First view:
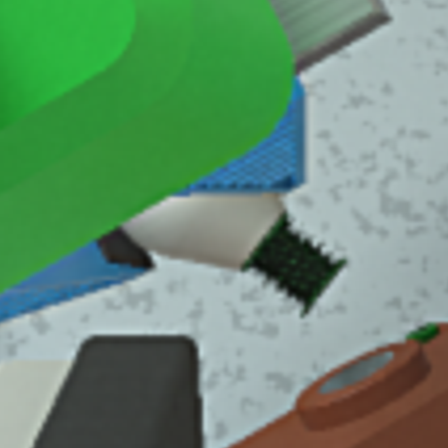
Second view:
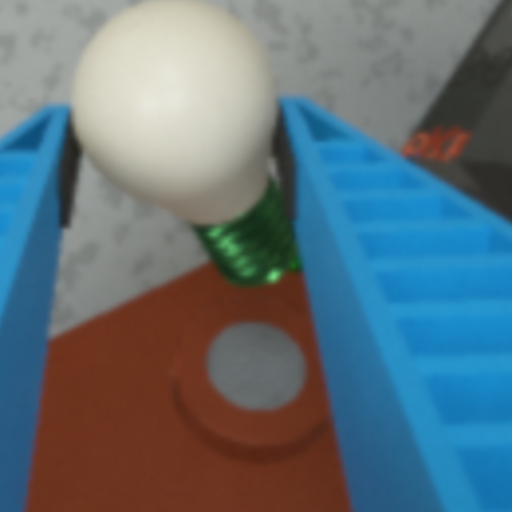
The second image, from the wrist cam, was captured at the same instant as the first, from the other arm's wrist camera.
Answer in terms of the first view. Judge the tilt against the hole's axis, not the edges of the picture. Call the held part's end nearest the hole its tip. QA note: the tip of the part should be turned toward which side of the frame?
Left
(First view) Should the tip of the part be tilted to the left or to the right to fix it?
The tip should be tilted to the left.
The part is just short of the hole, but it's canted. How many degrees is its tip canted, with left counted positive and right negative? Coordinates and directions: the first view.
-25.7°
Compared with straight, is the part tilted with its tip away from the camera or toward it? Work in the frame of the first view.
It's tilted with its tip toward the camera.
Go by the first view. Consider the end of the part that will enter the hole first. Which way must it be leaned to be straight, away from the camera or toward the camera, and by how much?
Away from the camera, 10.4°
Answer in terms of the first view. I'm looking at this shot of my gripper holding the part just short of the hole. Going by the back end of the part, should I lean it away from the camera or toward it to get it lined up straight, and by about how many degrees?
Toward the camera, 10.4°
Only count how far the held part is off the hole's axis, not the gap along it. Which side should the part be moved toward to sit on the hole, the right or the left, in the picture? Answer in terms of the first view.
left
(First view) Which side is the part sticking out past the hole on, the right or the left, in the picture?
right
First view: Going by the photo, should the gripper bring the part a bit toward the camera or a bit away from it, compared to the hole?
A bit toward the camera, 7.5 mm.
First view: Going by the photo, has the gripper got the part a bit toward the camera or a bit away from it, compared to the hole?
A bit away from the camera, 7.5 mm.
